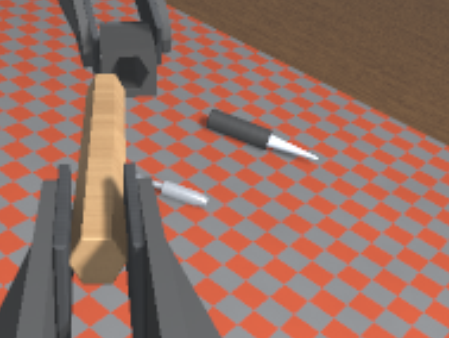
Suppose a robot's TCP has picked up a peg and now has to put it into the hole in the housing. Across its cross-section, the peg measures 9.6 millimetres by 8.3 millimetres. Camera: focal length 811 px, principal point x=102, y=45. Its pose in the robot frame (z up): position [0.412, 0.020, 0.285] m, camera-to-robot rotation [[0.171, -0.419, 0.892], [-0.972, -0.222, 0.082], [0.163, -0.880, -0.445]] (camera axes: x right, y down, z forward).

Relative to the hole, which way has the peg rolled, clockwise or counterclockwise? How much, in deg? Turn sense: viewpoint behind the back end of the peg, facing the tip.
1° clockwise
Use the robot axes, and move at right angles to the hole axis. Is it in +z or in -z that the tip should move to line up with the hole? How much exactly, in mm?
4.4 mm +z
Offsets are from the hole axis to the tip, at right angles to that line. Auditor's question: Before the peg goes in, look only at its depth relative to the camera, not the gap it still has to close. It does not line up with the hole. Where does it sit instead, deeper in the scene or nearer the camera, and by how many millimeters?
Deeper in the scene, 2.9 mm
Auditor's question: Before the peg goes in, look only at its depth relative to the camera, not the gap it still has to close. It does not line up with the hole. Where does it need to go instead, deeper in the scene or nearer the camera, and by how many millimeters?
Nearer the camera, 2.9 mm
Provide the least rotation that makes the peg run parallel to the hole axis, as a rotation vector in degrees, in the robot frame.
[0, 0, 2]
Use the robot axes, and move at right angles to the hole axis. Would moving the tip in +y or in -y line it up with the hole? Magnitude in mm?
5.2 mm -y
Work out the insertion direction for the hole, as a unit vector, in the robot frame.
[0.97, 0.16, -0.19]
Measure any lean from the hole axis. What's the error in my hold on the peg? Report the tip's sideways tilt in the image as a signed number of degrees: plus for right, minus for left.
2°
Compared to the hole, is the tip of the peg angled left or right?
Right.
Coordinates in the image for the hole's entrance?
x=129, y=73
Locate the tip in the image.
x=105, y=89
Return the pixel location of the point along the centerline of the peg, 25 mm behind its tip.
x=103, y=125
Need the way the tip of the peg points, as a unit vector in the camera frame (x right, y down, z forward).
[0.02, -0.28, 0.96]
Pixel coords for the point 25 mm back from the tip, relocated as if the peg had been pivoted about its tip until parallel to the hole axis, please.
x=108, y=125
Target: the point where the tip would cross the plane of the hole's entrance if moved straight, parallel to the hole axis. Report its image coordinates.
x=105, y=87
